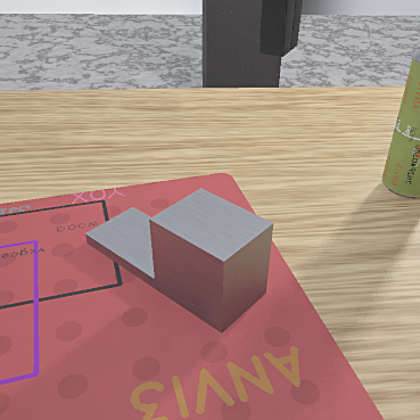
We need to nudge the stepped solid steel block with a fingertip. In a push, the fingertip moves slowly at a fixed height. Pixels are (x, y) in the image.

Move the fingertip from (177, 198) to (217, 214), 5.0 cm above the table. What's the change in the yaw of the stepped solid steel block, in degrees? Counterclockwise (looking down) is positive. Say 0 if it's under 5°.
-15
